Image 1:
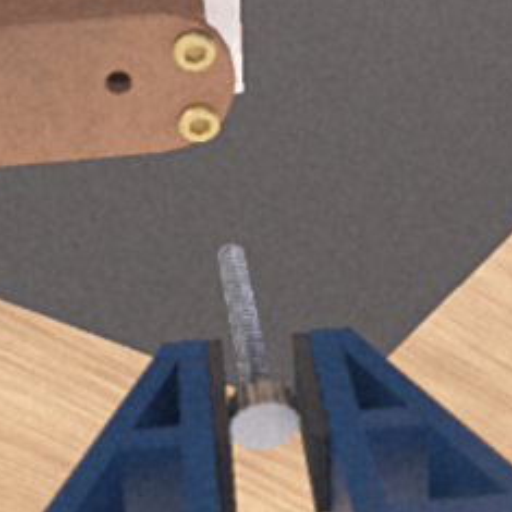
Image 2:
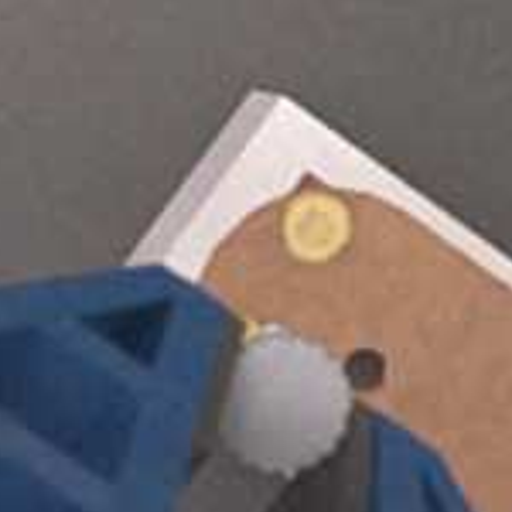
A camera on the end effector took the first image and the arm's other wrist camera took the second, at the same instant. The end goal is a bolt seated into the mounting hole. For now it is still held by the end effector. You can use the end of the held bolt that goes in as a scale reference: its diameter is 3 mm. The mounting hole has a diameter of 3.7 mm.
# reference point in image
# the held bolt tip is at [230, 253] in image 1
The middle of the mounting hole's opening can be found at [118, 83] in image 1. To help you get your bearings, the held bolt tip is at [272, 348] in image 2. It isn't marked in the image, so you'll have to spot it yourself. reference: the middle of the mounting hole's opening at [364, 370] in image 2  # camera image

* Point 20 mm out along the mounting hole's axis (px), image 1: [124, 175]
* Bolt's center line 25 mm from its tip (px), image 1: [263, 419]
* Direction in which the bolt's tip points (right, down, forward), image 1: [-0.11, -0.65, 0.75]
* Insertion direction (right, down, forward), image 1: [-0.08, -0.65, 0.75]
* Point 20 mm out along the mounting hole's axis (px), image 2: [390, 409]
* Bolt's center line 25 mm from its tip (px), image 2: [282, 401]
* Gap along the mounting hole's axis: 36.0 mm
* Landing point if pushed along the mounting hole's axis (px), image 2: [249, 291]
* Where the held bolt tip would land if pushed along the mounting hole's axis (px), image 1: [204, 75]
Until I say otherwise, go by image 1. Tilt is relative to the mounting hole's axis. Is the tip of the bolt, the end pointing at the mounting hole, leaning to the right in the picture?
No
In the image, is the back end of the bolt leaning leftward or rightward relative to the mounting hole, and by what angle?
Rightward, 2°
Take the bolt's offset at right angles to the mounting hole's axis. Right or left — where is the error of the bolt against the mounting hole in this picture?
Right
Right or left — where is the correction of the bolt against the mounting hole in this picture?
Left
